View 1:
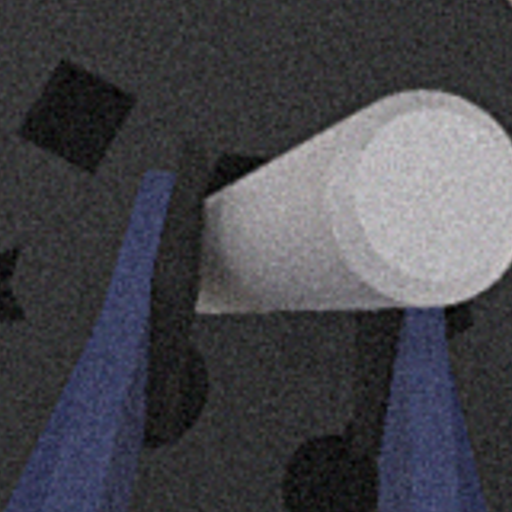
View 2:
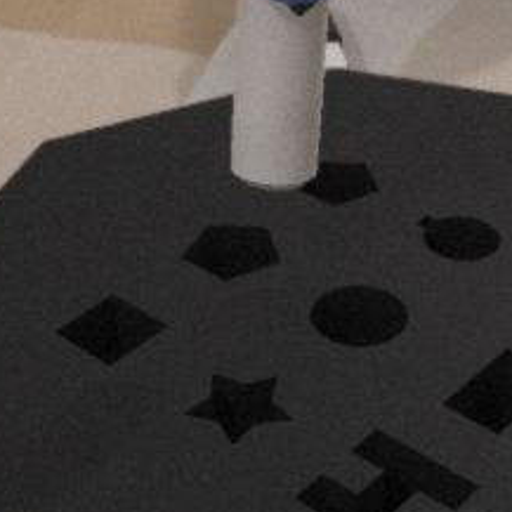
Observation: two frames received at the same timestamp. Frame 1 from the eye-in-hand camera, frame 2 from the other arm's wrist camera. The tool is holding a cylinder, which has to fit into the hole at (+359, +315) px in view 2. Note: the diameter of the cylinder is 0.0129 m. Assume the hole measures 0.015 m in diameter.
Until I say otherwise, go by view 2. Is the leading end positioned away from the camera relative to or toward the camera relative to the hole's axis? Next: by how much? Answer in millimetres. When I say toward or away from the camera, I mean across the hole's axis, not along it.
Away, 11.5 mm
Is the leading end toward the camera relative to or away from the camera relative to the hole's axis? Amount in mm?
Away, 11.5 mm
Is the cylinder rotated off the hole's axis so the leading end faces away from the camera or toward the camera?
Toward
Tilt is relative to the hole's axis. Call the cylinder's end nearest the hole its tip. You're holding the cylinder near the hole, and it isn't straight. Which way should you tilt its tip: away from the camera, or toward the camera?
away
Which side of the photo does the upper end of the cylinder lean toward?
The right.
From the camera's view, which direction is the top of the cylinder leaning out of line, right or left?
Right
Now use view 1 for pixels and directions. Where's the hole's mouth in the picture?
x=150, y=387
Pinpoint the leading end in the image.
x=211, y=258
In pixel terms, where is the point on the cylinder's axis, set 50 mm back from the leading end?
x=309, y=230
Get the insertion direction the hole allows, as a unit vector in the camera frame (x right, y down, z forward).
[-0.06, 0.27, 0.96]
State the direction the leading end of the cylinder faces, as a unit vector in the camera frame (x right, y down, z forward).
[-0.27, 0.24, 0.93]
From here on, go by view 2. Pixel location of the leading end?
x=273, y=177
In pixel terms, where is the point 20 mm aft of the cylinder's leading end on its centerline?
x=281, y=45
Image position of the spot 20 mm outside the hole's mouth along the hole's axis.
x=361, y=205
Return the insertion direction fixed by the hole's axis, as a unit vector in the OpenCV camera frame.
[0.01, 0.76, 0.66]
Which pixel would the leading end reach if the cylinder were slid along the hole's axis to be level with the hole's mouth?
x=275, y=270
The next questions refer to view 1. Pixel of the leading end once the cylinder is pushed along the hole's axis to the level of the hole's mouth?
x=217, y=268
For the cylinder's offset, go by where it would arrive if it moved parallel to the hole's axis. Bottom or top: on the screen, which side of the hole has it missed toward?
top
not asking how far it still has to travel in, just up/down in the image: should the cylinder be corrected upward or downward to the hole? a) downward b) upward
a
